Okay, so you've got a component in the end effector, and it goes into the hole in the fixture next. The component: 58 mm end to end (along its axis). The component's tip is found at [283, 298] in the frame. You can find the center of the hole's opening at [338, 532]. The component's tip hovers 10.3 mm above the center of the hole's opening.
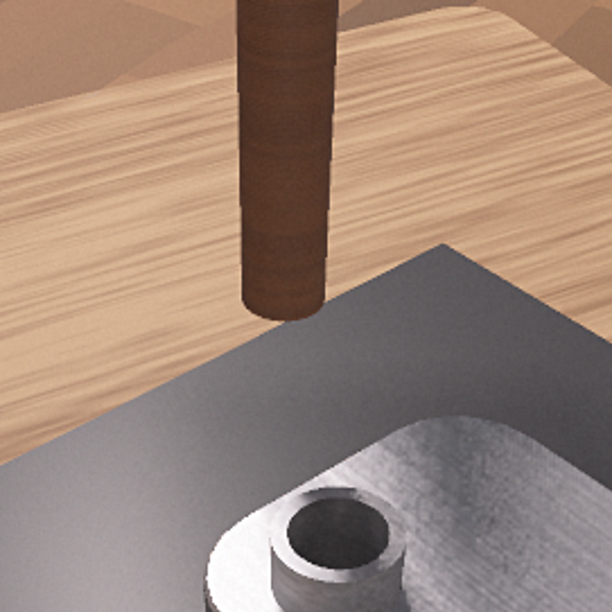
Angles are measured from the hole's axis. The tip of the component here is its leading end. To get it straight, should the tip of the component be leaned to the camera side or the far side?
Lean it 2° to the far side.

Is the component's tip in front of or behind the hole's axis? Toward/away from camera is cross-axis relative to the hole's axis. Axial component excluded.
behind

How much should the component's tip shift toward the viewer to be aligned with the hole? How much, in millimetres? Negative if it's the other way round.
23
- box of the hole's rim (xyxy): [286, 497, 389, 569]
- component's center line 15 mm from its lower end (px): [285, 140]
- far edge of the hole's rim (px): [338, 497]
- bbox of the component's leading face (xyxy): [241, 275, 324, 321]
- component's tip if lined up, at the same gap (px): [342, 447]
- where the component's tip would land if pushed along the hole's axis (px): [284, 385]
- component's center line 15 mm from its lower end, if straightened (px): [282, 142]
